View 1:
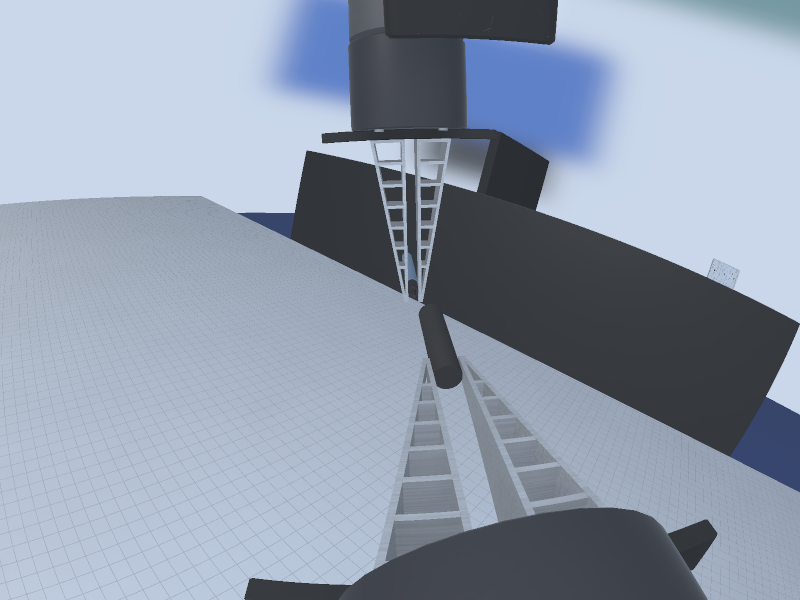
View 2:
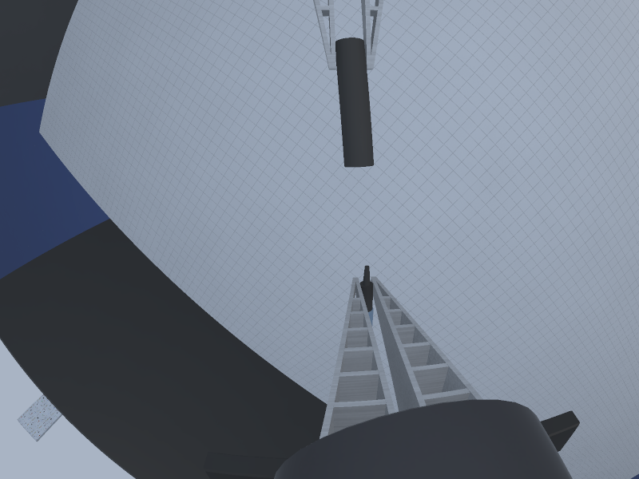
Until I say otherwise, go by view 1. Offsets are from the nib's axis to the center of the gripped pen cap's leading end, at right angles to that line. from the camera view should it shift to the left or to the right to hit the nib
to the left
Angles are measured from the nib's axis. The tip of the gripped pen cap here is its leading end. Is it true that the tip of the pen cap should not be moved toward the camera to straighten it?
Yes
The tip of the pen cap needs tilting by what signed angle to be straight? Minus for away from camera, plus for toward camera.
-8°
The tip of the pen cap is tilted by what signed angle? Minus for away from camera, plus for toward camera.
+8°
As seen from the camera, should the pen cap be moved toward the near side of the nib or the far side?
far
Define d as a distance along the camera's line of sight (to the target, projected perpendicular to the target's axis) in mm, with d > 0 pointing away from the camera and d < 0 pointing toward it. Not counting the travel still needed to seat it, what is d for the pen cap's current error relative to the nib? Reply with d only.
-6.6
